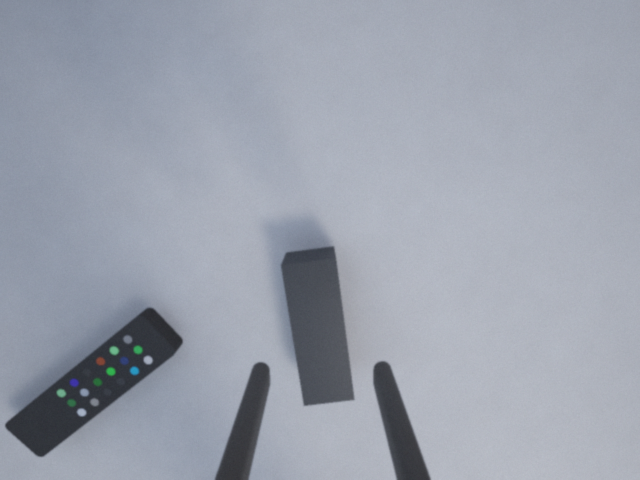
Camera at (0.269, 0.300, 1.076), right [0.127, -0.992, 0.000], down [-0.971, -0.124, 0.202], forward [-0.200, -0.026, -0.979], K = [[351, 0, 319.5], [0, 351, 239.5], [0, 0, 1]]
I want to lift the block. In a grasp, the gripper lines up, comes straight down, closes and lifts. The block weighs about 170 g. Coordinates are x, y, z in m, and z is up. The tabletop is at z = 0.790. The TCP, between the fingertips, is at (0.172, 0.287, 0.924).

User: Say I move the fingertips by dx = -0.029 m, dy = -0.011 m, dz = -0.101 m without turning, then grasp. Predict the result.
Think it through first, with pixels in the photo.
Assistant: Open fingertips: (298, 335) and (361, 334)
Their height above the table: 0.033 m
Way in: a finger hits the block at (291, 331).
Answer: A finger hits the block on the way in.

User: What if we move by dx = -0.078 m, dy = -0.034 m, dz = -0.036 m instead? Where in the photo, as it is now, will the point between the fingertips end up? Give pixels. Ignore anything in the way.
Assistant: (358, 459)

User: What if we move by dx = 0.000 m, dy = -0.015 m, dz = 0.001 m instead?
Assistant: (352, 380)

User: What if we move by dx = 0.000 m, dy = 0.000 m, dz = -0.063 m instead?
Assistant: (321, 319)

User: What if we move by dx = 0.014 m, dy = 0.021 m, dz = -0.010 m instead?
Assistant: (284, 332)

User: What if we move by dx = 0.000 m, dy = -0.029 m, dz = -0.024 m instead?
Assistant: (373, 355)

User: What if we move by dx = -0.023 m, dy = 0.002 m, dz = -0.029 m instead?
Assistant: (312, 381)

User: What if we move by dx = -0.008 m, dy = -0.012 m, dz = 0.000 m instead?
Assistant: (343, 391)
